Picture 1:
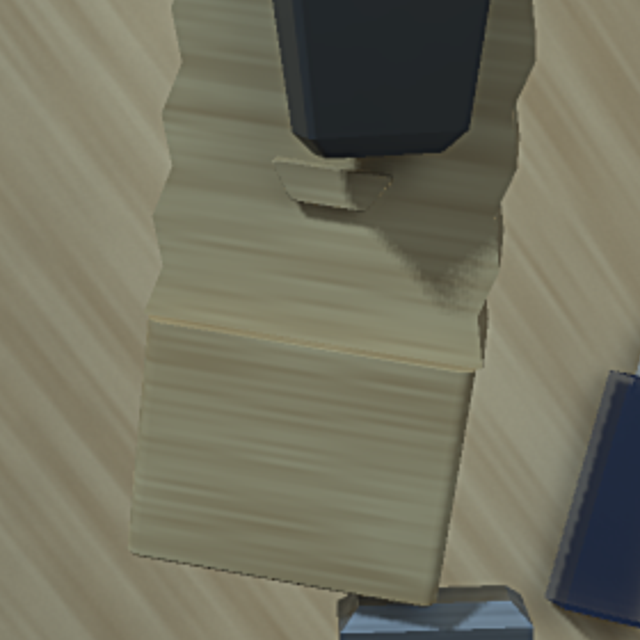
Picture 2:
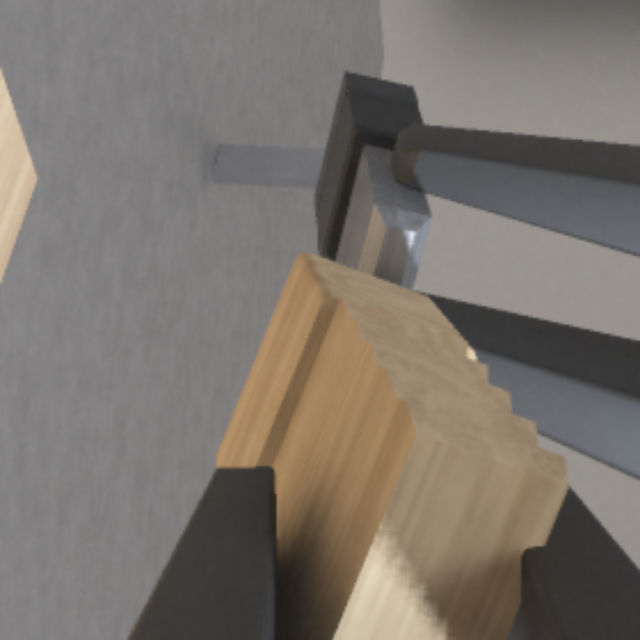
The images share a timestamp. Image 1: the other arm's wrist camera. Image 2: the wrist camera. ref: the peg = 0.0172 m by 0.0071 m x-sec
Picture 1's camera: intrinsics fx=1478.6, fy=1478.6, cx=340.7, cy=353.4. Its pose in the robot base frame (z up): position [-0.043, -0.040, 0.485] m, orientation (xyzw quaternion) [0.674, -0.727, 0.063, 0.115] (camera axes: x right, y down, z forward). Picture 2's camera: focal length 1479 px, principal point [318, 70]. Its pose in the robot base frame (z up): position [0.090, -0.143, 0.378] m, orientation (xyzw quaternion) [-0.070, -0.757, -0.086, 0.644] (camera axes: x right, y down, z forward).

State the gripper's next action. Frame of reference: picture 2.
Swing the gripped cover's back end 8° left and 6° to the far side, pivoting on its leading end. Twist it 9° counterclockwise, as seen from its back end. Shift the gripped cover 8.7 mm right and 10.2 mm to the near side. Then slide it straight on.
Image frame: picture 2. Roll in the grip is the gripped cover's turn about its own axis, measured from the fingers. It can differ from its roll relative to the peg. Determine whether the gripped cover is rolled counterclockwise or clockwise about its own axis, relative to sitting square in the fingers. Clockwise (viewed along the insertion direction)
clockwise
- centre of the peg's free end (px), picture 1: [433, 595]
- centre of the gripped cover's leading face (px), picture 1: [293, 538]
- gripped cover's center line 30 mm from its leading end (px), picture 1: [335, 228]
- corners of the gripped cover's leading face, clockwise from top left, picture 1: [170, 476], [447, 524], [435, 610], [123, 555]
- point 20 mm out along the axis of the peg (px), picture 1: [432, 383]
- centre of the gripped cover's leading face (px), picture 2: [324, 381]
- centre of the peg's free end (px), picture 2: [387, 281]
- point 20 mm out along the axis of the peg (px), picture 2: [398, 348]
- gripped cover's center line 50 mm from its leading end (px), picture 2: [405, 559]
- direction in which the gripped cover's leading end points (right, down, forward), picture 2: [-0.13, -0.10, 0.99]
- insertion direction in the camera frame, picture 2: [-0.02, -0.22, 0.98]
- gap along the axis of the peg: 4.0 mm
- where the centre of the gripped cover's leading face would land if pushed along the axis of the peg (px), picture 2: [323, 367]
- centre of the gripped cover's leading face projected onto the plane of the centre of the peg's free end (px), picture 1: [295, 578]
